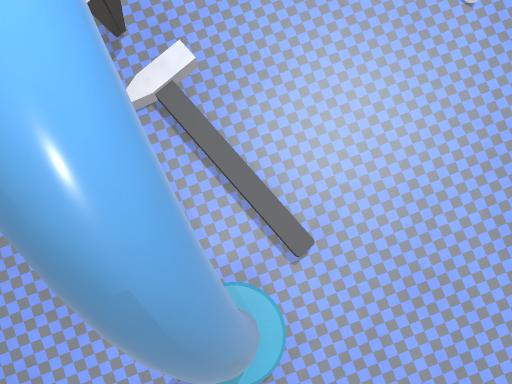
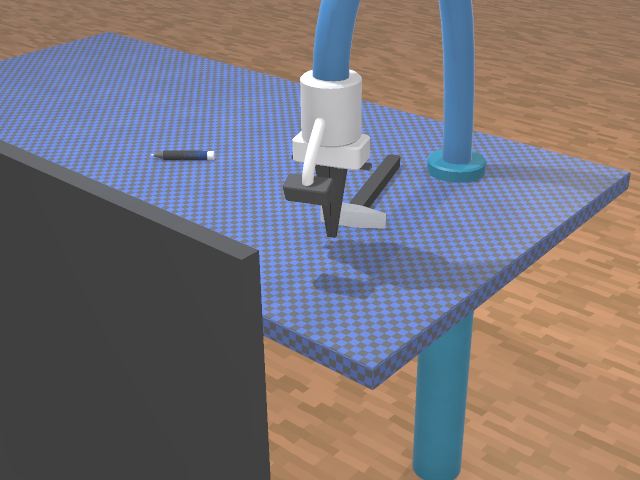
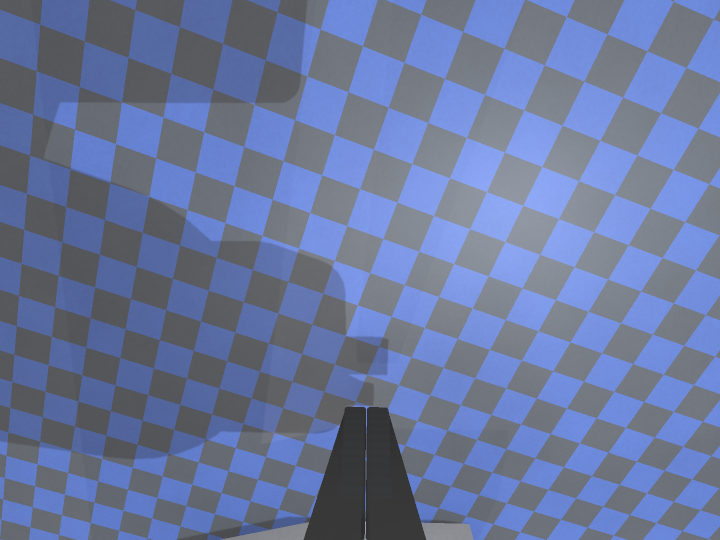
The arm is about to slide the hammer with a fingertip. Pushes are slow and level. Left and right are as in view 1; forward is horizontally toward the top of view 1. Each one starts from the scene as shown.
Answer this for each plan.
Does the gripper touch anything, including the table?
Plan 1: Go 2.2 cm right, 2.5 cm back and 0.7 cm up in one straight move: No
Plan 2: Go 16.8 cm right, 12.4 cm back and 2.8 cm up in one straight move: Yes
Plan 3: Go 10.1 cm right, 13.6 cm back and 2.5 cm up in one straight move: Yes
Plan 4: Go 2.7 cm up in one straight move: No
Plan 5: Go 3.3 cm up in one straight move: No
